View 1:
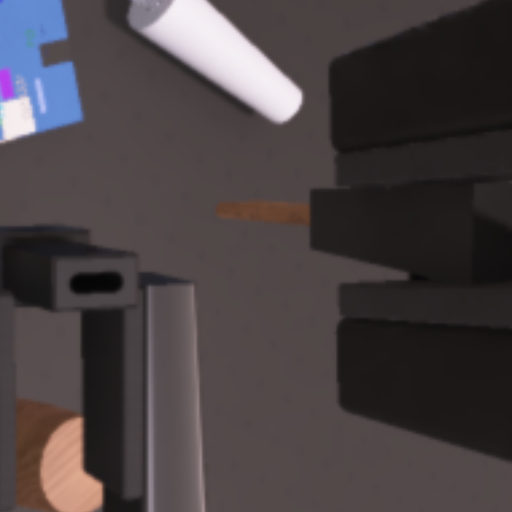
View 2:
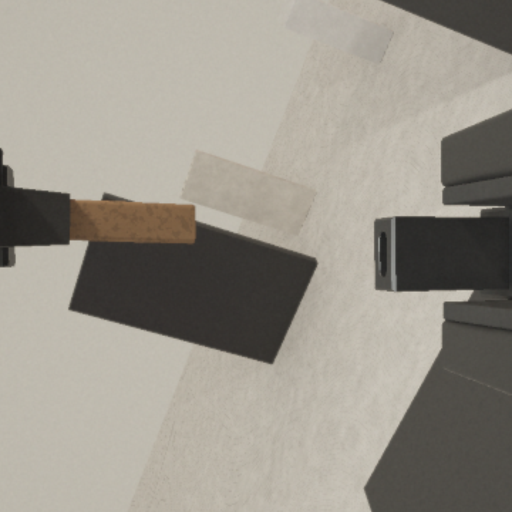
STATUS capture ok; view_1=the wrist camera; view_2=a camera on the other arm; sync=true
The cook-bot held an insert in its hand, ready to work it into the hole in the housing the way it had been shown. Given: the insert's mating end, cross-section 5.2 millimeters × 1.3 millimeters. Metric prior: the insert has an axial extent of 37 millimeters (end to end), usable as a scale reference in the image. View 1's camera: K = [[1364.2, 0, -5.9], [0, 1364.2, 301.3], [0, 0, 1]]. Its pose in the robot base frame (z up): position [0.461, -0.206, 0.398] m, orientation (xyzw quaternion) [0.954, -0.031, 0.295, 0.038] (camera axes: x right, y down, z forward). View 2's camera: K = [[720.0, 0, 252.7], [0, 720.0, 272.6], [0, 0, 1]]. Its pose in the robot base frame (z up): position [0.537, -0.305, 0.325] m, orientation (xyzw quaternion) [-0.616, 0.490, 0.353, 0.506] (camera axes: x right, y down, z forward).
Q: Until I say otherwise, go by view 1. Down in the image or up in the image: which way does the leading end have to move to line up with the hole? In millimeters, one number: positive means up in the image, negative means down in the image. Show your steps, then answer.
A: Leading end at (240, 209), hole at (96, 282)
Gap along the axis ≈ 23.3 mm
Pushed straight in, it lands at (134, 200)
Its miss has a component of 88.0 px up in the image
Scale that way ≈ 9.65 px/mm
Offset = 88.0 / 9.65 = 9.1 mm
So: -9.1
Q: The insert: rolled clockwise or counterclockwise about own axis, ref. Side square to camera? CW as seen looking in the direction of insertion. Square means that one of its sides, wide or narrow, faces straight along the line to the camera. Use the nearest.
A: counterclockwise
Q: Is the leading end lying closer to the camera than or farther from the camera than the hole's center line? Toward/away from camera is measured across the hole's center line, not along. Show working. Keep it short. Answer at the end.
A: View 1: leading end at (240, 209), hole at (96, 282)
View 2: leading end at (194, 224), hole at (382, 254)
Let g be the gap along the axis, d the offset away from view 1's camera, and s the offset downward in view 1
s ≈ -9.1 mm
In view 1 it looks 10.6 mm out along the axis: 0.38 g + 0.92 d + 0.08 s = 10.6
In view 2 it looks 24.6 mm out along the axis: 0.9 g - 0.08 d - 0.43 s = 24.6
Solving: g = 23.2 mm, d = 2.7 mm
So: farther
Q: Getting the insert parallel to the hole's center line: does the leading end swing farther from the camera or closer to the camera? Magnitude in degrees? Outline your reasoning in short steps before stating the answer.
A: If it were straight, the insert would be seen about 28° from end-on
It's seen about 30° from end-on
Its rear end leans 30 - 28 = 2° farther from the camera, so its leading end points closer to the camera
So: 2° farther
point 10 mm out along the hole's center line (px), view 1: (135, 292)
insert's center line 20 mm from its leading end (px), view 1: (375, 220)
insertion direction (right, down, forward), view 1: [-0.30, -0.11, 0.95]
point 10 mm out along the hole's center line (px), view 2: (310, 255)
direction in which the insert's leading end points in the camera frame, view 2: [0.96, 0.02, 0.28]
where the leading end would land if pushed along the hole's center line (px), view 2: (355, 224)
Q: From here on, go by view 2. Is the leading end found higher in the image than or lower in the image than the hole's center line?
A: higher
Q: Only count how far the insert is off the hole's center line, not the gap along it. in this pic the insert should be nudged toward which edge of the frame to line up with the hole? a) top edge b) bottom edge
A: b
